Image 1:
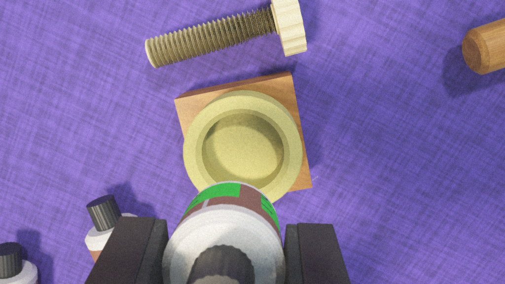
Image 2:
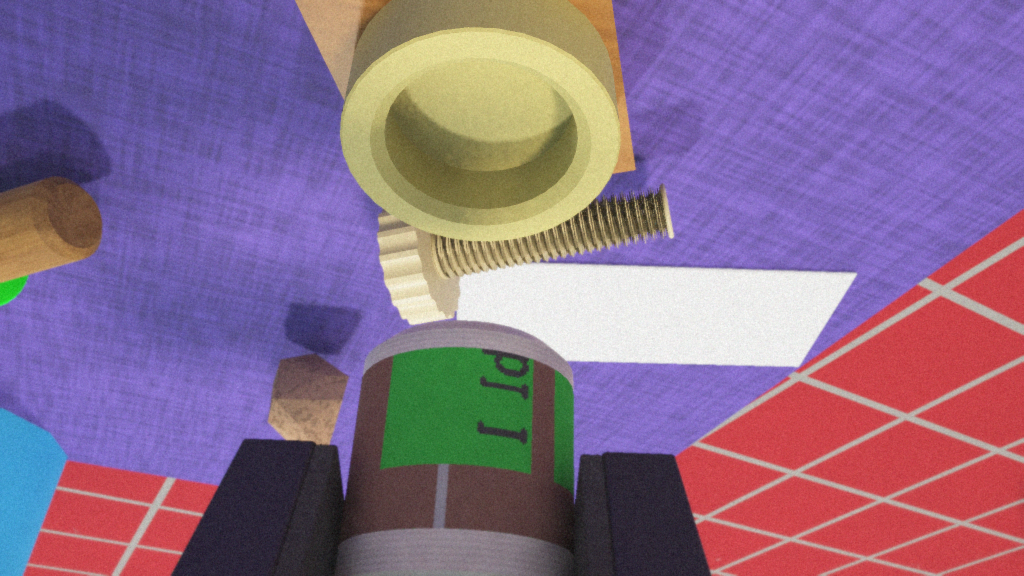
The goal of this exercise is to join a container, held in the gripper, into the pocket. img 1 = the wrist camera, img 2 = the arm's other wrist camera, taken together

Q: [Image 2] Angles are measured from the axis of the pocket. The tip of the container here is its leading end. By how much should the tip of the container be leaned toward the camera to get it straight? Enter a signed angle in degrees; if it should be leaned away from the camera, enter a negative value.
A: -8°

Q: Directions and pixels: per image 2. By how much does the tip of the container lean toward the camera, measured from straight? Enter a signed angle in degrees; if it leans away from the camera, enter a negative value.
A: 8°

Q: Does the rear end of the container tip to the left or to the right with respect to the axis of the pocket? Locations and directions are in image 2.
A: left

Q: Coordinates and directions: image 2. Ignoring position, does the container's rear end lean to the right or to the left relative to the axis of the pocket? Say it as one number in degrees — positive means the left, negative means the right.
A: 2

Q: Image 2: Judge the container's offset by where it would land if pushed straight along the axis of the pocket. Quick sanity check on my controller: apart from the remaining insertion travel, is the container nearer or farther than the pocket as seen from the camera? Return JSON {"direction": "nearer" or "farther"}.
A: {"direction": "nearer"}

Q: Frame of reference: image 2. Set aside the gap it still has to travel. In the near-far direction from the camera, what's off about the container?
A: It's too near the camera.
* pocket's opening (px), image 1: (242, 155)
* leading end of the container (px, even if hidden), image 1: (231, 224)
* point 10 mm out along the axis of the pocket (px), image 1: (240, 164)
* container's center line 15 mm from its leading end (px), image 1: (227, 247)
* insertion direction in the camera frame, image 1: [0.04, -0.26, 0.96]
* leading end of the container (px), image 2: (470, 359)
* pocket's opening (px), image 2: (481, 150)
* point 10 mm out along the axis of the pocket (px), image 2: (479, 196)
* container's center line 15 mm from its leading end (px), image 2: (461, 487)
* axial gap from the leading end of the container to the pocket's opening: 42 mm
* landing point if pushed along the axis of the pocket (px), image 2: (478, 124)
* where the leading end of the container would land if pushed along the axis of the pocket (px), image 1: (242, 169)
